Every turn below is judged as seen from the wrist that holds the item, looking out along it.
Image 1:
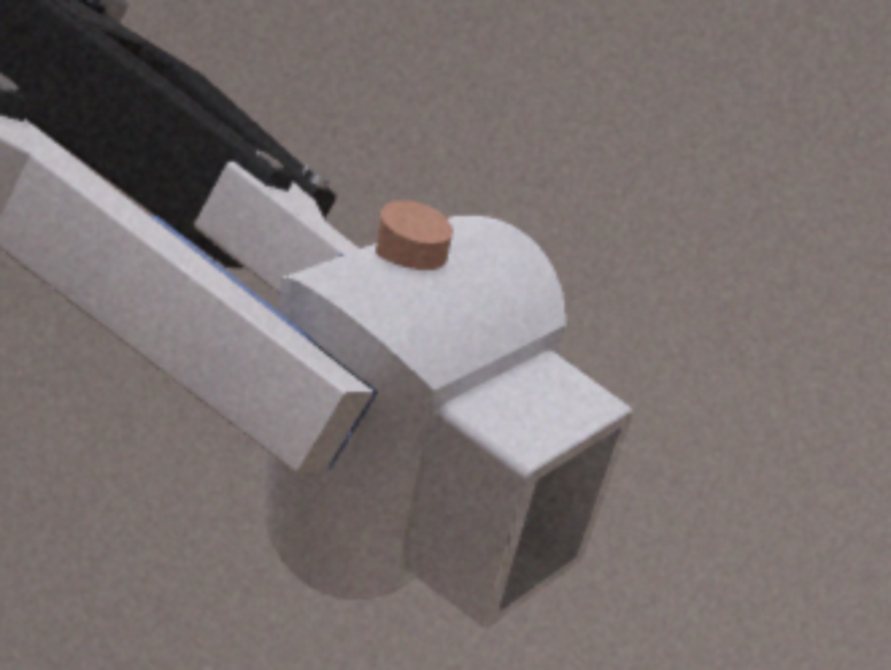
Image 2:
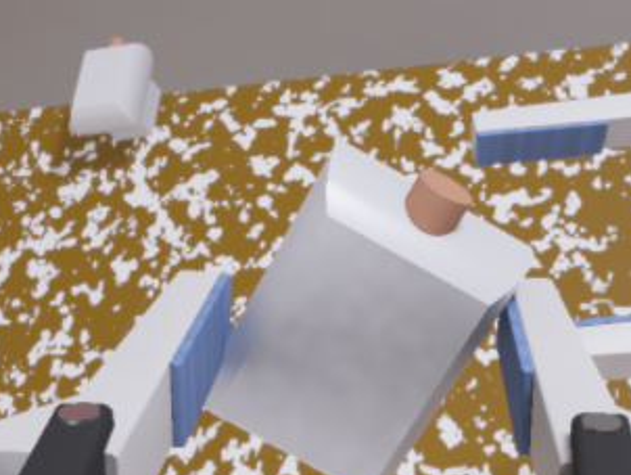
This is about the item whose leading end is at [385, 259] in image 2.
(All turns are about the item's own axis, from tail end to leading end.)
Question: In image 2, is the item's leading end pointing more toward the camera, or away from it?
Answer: Away
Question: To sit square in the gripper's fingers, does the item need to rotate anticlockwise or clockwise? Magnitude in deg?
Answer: Anticlockwise, 27.7°
